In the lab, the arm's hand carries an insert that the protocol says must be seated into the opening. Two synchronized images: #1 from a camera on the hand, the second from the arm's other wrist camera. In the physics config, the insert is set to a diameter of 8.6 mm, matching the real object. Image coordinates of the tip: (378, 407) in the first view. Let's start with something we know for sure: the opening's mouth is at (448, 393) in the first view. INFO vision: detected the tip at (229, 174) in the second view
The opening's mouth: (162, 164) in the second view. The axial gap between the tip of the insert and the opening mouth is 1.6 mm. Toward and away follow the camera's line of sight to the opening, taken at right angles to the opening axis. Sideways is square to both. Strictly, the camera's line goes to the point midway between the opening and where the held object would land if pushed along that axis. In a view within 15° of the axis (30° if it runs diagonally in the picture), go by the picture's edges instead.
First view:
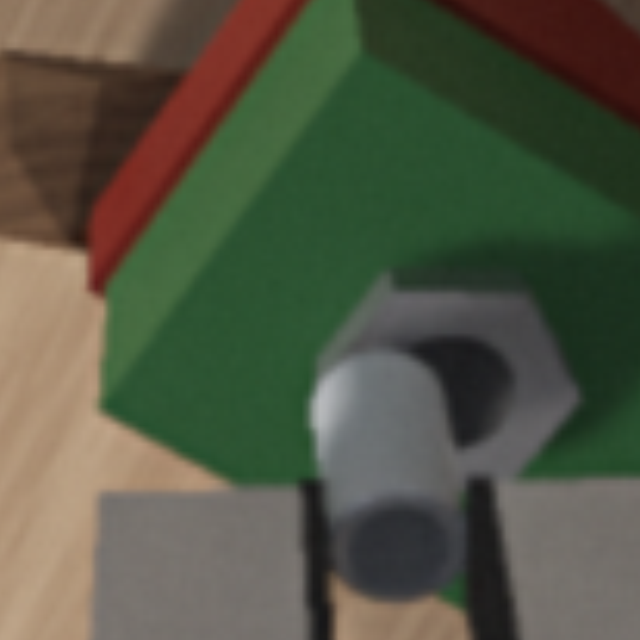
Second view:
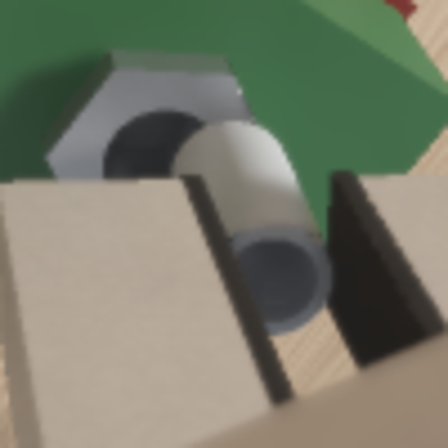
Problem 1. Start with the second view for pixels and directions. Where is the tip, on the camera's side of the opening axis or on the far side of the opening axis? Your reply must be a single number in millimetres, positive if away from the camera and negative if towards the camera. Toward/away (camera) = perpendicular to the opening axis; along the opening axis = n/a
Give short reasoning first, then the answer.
The second view: tip at (229, 174), opening at (162, 164)
The first view: tip at (378, 407), opening at (448, 393)
Let g be the gap along the axis, d the offset away from the second view's camera, and s the offset to the right in the second view
s ≈ 4.4 mm
In the second view it looks 2.2 mm out along the axis: 0.5 g + 0.87 d - 0.03 s = 2.2
In the first view it looks 0.1 mm out along the axis: 0.52 g - 0.84 d + 0.17 s = 0.1
Solving: g = 1.6 mm, d = 1.8 mm
Answer: 1.8
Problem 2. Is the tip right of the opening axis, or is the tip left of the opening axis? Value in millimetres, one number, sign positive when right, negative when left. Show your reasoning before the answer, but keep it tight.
Tip at (229, 174), opening at (162, 164)
Gap along the axis ≈ 1.6 mm
Pushed straight in, it lands at (225, 163)
Its miss has a component of 59.3 px right
Scale that way ≈ 13.39 px/mm
Offset = 59.3 / 13.39 = 4.4 mm
Answer: 4.4
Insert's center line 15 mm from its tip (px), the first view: (398, 545)
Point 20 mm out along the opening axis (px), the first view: (478, 570)
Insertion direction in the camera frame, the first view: [-0.02, -0.40, 0.91]
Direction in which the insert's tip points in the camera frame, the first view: [-0.03, -0.44, 0.90]
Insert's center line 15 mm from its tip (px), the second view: (270, 278)
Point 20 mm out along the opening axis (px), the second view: (211, 314)
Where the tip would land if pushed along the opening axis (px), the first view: (377, 394)
